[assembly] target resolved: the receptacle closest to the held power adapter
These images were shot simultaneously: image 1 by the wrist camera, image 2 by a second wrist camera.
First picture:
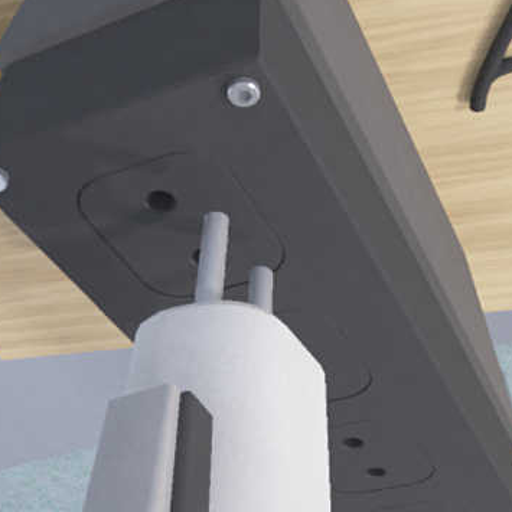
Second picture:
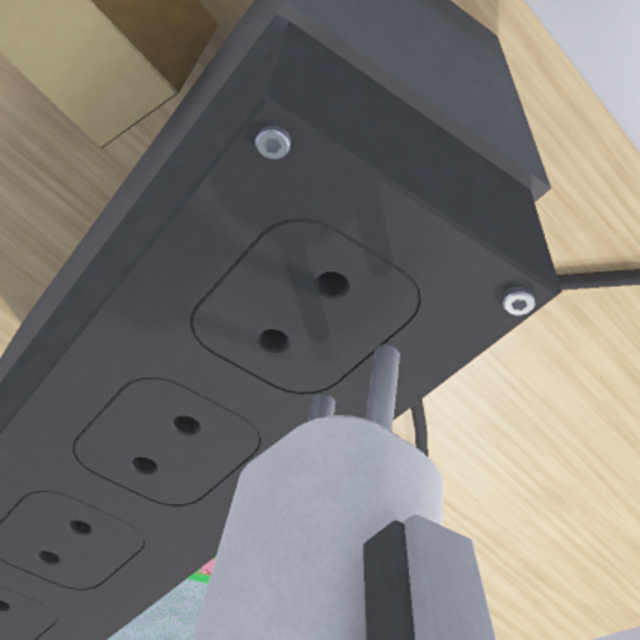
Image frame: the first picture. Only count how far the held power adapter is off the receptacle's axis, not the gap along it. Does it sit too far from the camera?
No.
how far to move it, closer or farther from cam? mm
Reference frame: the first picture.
farther, 6.3 mm
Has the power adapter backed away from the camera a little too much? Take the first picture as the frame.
No
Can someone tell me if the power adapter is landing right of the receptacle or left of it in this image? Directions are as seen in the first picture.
It's landing right of it.
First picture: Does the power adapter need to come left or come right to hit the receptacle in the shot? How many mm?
Left, 11.0 mm
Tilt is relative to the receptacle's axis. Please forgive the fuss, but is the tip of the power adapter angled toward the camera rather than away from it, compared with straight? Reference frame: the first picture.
Yes
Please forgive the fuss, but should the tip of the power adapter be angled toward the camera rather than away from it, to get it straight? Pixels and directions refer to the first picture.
No
